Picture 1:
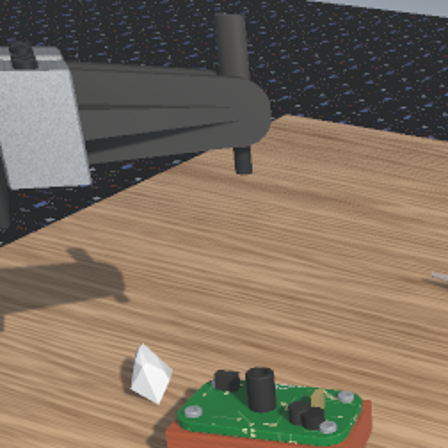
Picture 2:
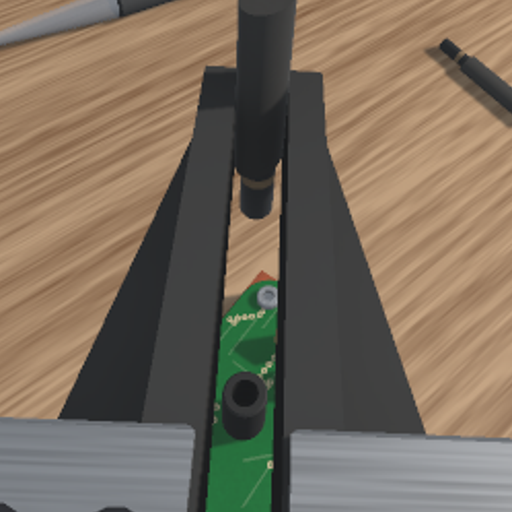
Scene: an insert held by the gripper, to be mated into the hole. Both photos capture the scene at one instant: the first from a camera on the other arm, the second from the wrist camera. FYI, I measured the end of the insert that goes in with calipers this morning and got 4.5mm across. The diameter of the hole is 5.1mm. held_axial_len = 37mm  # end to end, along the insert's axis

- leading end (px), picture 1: (244, 173)
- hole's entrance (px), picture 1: (259, 372)
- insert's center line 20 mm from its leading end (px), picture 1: (236, 90)
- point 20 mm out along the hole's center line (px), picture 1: (253, 309)
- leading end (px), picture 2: (256, 206)
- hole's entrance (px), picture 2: (245, 393)
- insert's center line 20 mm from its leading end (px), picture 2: (261, 106)
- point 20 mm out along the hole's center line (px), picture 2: (247, 343)
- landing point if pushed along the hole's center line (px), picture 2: (245, 387)
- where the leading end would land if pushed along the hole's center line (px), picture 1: (263, 371)
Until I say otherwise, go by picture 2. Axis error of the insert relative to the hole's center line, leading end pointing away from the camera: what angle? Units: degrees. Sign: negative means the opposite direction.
0
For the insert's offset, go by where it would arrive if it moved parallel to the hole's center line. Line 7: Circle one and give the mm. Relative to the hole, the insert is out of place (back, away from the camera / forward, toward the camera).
Back, away from the camera, 1 mm
